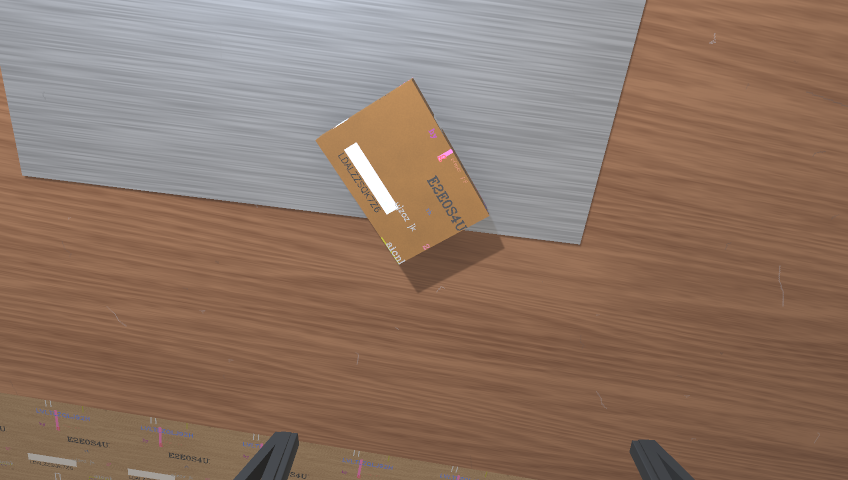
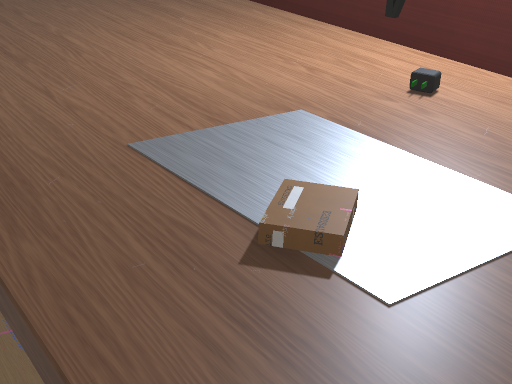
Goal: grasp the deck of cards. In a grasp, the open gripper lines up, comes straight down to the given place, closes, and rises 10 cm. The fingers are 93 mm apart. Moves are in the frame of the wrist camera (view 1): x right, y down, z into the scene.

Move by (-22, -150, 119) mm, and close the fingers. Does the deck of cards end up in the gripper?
No

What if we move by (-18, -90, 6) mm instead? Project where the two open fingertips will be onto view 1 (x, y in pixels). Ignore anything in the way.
(243, 125) and (559, 129)

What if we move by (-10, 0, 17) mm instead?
(282, 416) and (576, 422)

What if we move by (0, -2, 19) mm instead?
(314, 406) and (604, 412)

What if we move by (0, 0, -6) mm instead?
(293, 446) and (639, 454)

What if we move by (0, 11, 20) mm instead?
(315, 444) and (602, 450)

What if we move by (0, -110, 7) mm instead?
(305, 57) and (619, 60)
